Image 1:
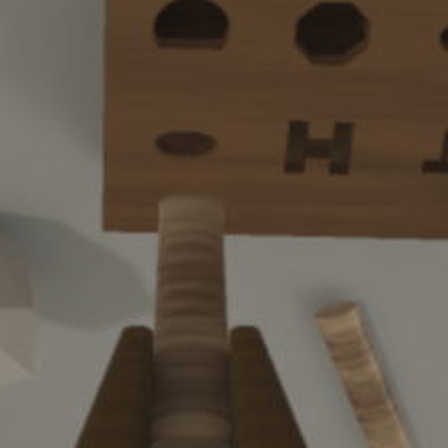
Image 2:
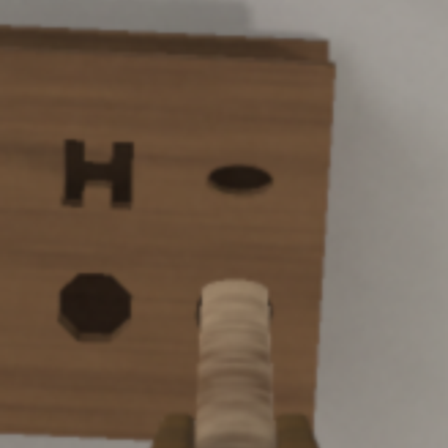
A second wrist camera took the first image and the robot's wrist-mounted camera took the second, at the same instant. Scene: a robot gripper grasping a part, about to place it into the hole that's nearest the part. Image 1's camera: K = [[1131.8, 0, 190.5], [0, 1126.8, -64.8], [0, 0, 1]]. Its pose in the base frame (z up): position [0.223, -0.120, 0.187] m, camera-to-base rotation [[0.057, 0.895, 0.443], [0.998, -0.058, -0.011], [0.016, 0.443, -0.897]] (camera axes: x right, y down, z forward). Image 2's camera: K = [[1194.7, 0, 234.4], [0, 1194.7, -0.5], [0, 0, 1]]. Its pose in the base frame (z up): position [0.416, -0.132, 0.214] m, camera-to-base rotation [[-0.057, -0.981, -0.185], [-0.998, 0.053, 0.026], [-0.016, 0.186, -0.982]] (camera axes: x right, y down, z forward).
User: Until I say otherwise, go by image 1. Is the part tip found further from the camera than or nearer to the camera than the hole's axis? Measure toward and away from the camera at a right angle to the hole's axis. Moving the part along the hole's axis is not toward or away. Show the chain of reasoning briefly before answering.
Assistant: Image 1: tip at (191, 203), hole at (185, 144)
Image 2: tip at (234, 290), hole at (240, 181)
Let g be the gap along the axis, d the offset away from image 1's camera, and s the offset to the right in image 1
s ≈ 0.7 mm
In image 1 it looks 9.1 mm out along the axis: 0.6 g + 0.8 d = 9.1
In image 2 it looks 16.1 mm out along the axis: 0.33 g - 0.94 d + 0.04 s = 16.1
Solving: g = 25.9 mm, d = -8.0 mm
Final answer: nearer

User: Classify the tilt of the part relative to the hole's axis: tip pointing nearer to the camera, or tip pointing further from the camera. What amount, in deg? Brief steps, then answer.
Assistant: If it were straight, the part would be seen about 40° from end-on
It's seen about 32° from end-on
Its tail end leans 40 - 32 = 8° nearer to the camera, so its tip points further from the camera
Final answer: 8° further

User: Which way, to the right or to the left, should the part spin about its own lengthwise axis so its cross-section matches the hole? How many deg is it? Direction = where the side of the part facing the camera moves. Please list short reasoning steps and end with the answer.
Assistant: Across its tip, its midline runs from (160, 203) to (221, 203)
Matched to the hole, that would run from (160, 202) to (221, 204)
So it's rolled about 2° to the left
Final answer: 2° right

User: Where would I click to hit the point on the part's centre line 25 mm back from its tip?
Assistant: (191, 301)

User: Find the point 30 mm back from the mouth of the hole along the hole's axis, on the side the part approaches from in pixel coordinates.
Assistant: (187, 260)

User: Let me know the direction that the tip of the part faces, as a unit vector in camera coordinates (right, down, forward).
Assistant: [0.00, -0.32, 0.95]

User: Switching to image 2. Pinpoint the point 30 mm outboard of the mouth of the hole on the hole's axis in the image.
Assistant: (238, 250)

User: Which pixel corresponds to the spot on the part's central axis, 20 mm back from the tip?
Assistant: (234, 372)

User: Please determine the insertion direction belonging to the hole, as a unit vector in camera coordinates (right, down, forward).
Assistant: [0.02, -0.19, 0.98]

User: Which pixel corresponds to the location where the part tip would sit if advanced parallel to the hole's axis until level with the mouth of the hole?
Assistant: (237, 226)

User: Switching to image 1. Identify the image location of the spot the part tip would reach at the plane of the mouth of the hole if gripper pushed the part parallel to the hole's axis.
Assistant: (188, 108)
